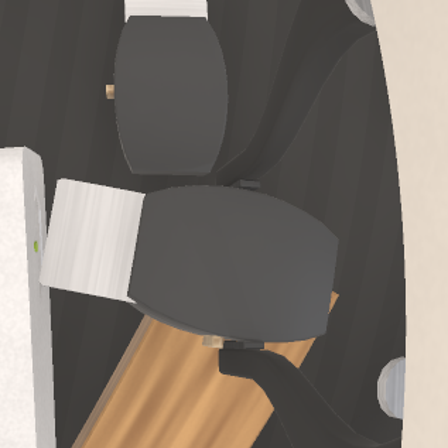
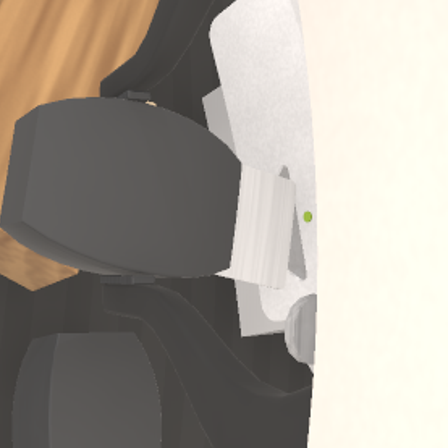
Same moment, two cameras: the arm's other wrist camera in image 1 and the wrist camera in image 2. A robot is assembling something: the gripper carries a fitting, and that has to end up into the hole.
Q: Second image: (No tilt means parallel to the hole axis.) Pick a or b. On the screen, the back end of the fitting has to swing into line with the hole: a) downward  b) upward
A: a
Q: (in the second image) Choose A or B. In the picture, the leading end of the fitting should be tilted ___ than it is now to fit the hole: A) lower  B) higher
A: B
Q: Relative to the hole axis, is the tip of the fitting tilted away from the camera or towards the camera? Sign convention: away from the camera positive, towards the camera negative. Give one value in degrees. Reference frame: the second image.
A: -7.7
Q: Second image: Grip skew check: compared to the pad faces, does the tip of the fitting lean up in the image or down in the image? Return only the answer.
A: Down
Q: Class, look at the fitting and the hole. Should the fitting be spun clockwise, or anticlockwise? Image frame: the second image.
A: anticlockwise
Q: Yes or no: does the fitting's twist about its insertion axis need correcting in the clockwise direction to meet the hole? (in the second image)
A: No
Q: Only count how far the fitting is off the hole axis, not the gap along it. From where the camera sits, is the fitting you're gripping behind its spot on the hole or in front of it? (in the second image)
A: In front
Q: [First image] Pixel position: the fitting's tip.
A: [48, 232]
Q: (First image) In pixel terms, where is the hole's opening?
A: [39, 244]
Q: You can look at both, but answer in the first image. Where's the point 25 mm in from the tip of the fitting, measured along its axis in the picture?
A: [178, 257]
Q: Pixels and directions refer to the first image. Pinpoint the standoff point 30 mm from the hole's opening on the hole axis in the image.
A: [198, 240]
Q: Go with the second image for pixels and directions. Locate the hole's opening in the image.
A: [286, 225]
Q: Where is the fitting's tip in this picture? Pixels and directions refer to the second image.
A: [284, 236]
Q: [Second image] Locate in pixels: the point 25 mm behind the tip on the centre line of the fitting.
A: [176, 206]
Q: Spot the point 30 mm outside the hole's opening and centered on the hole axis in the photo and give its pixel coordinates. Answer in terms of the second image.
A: [166, 222]
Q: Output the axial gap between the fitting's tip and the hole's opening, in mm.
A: 2
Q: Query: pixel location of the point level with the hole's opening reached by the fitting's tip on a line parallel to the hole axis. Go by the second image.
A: [290, 236]
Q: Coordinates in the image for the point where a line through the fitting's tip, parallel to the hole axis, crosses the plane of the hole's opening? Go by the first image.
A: [38, 232]
